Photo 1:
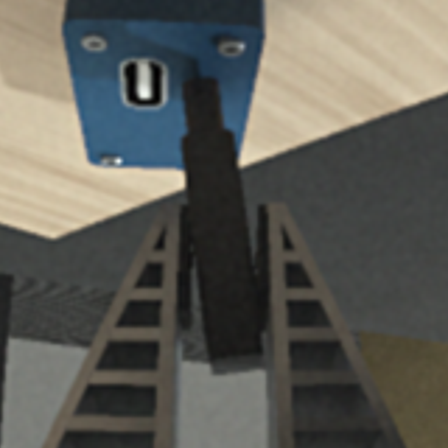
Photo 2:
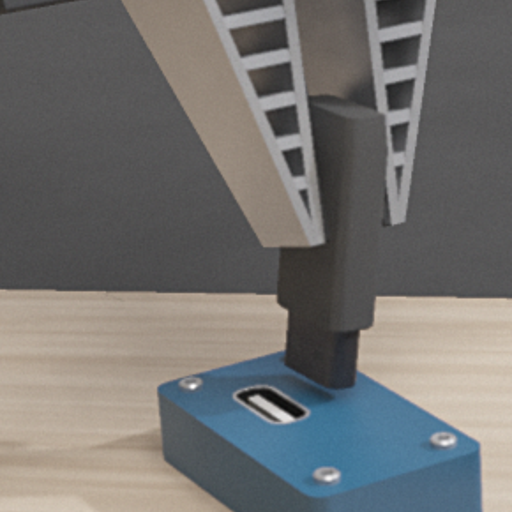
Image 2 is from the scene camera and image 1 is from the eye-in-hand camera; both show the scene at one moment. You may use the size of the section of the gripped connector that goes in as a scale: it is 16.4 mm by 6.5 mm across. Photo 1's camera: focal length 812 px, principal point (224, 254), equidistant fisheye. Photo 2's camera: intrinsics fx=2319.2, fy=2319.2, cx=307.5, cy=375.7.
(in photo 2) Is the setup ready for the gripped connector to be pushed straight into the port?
No. Tilt the gripped connector's rear end 8 degrees left and 4 degrees to the near side, pivoting on its tip. Turn it 4 degrees clockwise, as seen from its rear end. Shift the gripped connector 8.9 mm left and 5.5 mm to the near side. Then push it straight in.
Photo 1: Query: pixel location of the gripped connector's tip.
(200, 98)
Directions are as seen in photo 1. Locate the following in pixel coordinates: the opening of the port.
(143, 84)
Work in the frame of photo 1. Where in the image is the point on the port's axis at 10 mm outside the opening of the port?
(140, 133)
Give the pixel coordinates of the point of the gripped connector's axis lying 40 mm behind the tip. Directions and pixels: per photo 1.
(229, 314)
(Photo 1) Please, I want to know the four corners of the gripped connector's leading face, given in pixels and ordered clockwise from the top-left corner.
(180, 78), (218, 74), (218, 116), (184, 120)
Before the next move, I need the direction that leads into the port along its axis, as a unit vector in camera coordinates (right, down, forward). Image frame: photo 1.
[0.02, -0.95, 0.31]
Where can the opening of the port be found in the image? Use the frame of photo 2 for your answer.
(270, 404)
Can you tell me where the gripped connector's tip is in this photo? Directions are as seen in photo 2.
(319, 375)
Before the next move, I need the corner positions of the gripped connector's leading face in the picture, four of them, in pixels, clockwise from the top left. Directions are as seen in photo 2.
(278, 363), (308, 359), (361, 386), (330, 391)
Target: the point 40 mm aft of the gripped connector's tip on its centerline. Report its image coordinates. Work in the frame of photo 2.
(336, 155)
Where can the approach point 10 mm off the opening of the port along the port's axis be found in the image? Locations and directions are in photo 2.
(267, 351)
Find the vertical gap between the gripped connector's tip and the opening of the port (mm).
2.7 mm
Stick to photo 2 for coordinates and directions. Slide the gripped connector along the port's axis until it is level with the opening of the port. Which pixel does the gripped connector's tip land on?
(320, 389)
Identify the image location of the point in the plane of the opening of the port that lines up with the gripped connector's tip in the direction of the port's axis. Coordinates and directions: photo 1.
(201, 85)
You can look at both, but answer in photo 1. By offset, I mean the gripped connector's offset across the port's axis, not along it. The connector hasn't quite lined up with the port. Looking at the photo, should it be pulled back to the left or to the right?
It should be pulled back to the left.
